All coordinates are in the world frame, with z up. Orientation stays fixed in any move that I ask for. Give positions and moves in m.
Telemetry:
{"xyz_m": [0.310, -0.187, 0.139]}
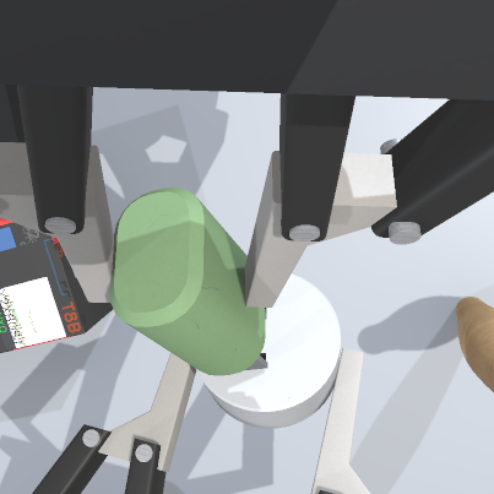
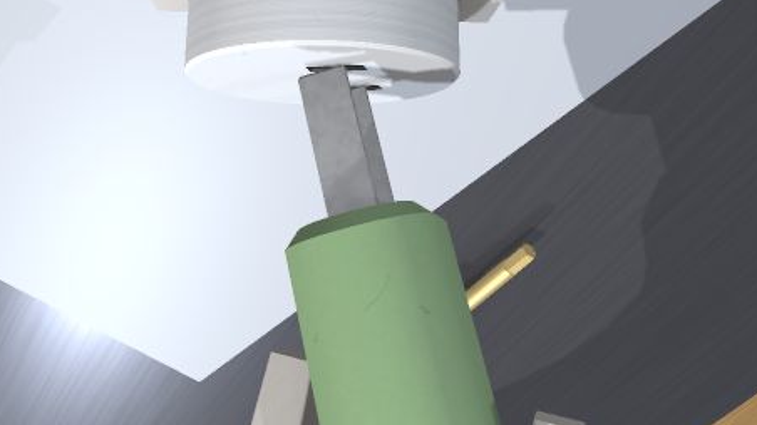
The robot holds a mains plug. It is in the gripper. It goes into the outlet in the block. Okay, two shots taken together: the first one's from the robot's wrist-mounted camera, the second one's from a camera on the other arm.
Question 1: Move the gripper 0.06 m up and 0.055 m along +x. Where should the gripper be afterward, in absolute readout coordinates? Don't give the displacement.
[0.365, -0.187, 0.199]
